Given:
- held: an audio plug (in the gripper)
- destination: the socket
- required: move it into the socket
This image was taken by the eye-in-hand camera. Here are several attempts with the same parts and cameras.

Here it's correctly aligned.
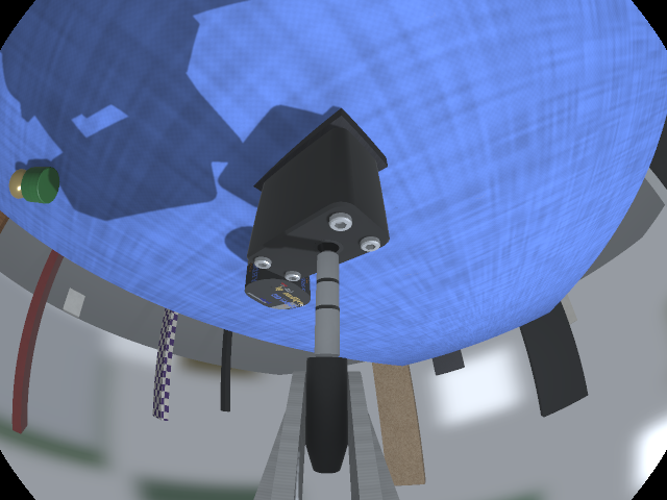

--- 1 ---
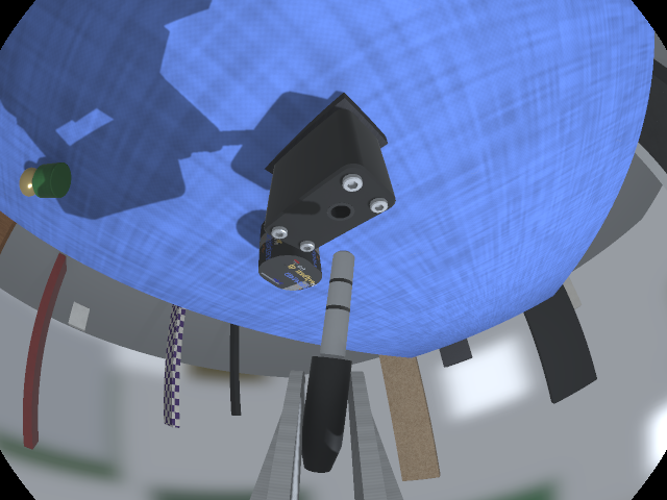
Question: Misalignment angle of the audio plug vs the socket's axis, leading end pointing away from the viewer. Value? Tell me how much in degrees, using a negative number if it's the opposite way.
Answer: 0

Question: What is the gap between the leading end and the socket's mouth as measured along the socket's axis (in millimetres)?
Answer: 16.0 mm

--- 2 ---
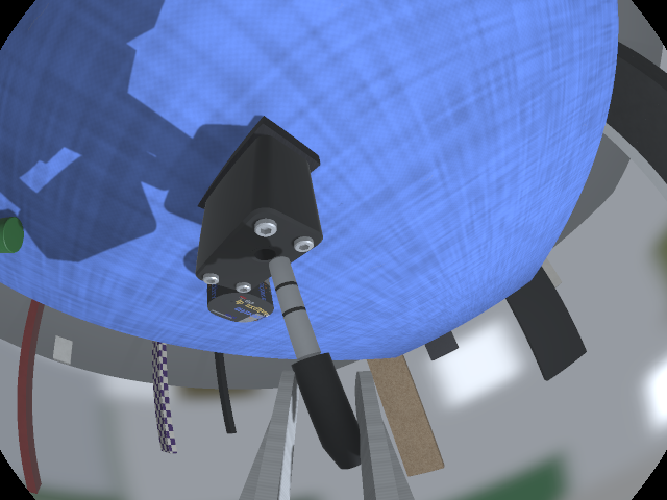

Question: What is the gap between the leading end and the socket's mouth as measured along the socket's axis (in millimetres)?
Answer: 2.9 mm

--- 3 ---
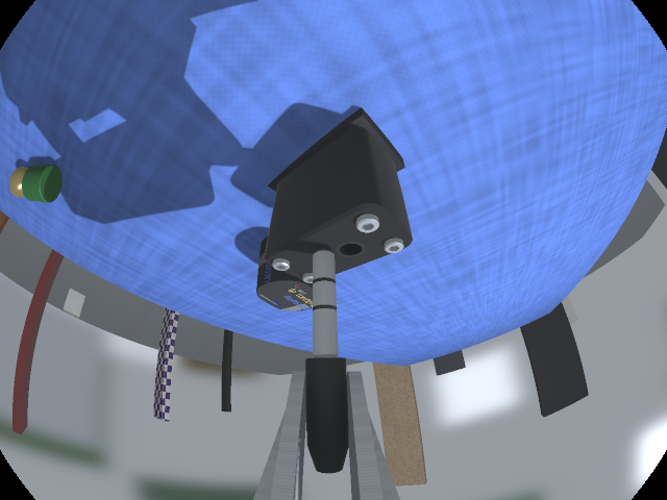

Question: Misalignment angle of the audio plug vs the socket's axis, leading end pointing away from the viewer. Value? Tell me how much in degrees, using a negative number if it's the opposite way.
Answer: -1

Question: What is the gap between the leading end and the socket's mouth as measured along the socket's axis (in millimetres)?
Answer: 1.2 mm

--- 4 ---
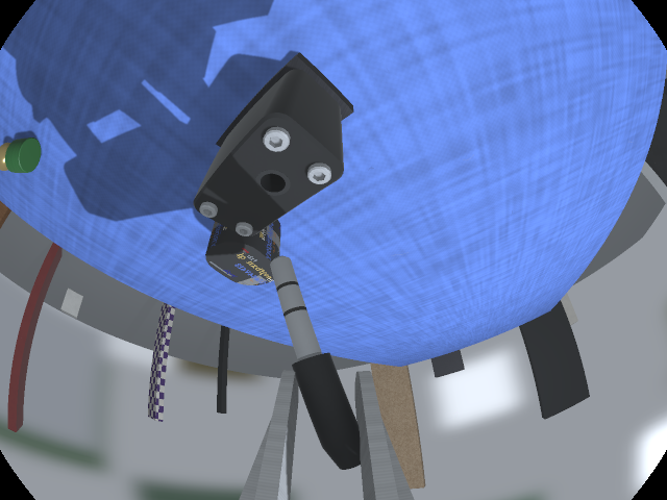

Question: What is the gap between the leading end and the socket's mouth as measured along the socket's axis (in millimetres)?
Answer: 11.3 mm

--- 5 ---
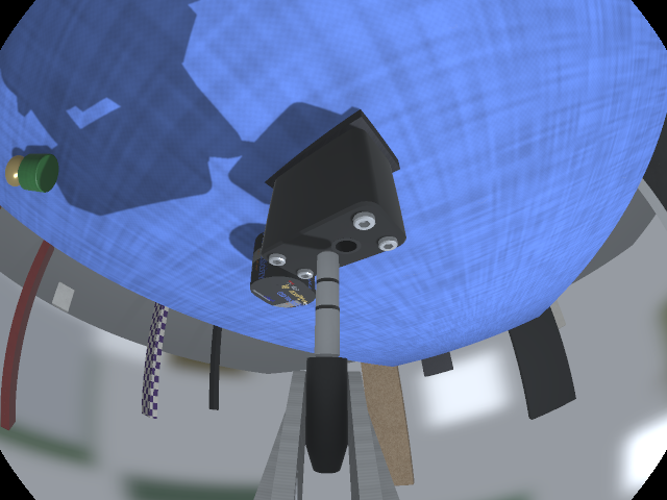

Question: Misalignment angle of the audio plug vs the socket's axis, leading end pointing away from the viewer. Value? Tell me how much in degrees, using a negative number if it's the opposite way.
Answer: 0

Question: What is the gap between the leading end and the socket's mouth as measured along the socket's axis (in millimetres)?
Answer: 3.1 mm

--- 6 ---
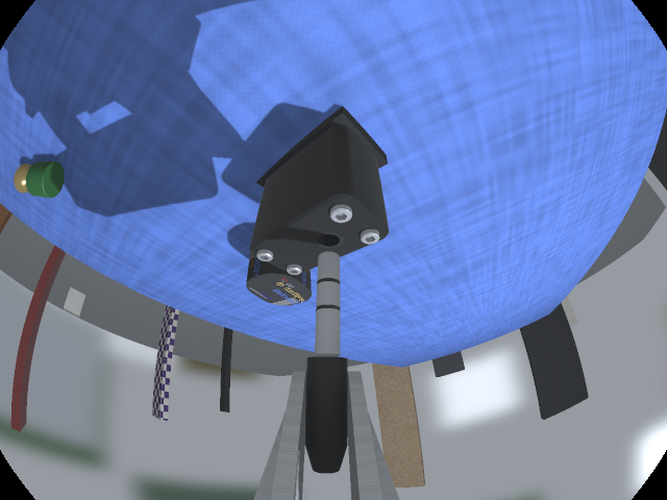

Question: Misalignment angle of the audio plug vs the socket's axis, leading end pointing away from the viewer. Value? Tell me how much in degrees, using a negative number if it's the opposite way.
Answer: 0

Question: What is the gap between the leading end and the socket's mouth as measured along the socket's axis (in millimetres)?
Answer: 5.1 mm

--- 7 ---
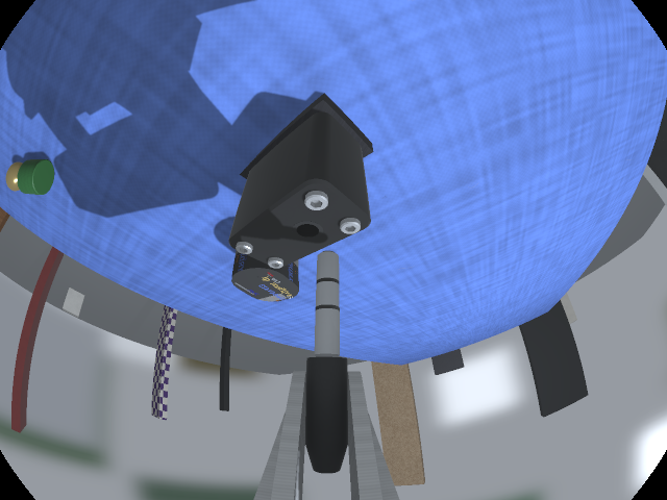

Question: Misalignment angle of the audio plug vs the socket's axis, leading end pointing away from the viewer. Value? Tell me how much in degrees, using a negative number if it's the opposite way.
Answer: 0

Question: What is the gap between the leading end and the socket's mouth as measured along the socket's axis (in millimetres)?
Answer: 5.3 mm
